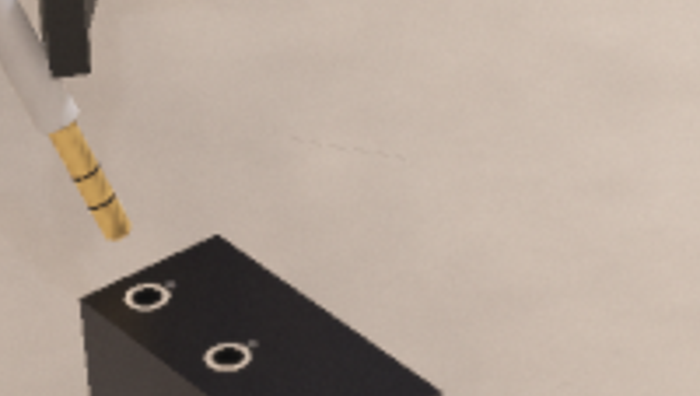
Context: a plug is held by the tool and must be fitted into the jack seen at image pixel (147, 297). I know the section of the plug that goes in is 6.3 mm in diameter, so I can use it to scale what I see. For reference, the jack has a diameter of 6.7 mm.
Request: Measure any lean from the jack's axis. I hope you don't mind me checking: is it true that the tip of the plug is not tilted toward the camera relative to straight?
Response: No
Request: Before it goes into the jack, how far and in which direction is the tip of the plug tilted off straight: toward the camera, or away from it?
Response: 5.2° toward the camera
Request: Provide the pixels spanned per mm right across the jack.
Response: 4.8
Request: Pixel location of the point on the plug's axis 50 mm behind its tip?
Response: (13, 41)
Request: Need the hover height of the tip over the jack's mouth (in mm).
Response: 7.5 mm
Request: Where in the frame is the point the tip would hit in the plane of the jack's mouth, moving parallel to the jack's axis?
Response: (123, 264)
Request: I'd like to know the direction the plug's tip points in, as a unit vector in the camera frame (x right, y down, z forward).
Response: [0.39, 0.79, 0.48]
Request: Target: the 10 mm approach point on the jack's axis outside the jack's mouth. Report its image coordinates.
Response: (143, 257)
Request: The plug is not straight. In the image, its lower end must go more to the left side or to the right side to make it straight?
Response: left
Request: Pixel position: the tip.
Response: (120, 234)
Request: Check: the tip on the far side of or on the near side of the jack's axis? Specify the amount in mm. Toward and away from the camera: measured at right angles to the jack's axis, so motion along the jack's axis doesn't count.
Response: far side, 13.0 mm
